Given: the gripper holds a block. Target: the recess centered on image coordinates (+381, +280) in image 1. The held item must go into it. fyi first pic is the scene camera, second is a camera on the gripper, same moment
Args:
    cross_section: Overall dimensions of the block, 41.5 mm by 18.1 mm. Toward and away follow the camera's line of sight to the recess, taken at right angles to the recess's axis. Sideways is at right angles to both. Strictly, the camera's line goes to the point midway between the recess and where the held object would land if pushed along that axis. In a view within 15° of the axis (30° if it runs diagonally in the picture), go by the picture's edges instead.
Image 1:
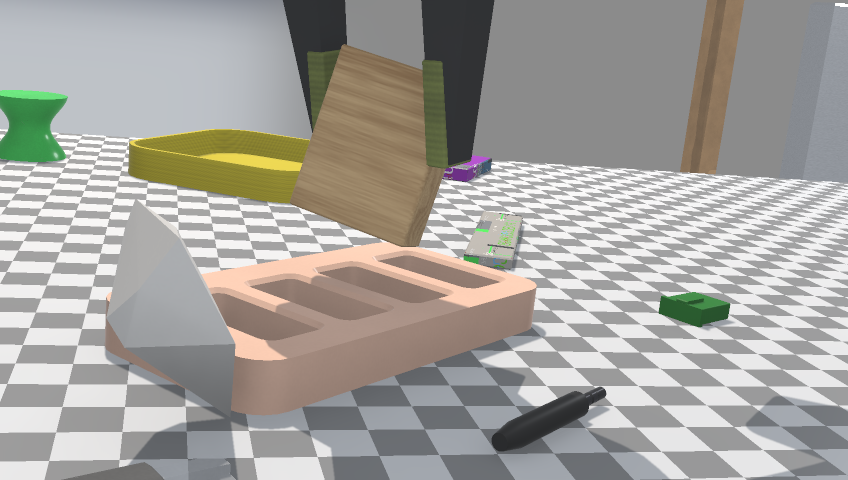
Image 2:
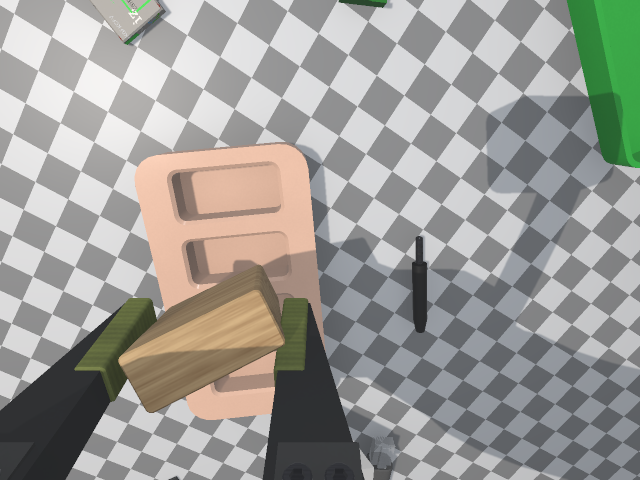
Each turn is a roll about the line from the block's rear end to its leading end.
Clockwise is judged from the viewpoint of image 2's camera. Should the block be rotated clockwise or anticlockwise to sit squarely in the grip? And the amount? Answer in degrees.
Clockwise, 25°
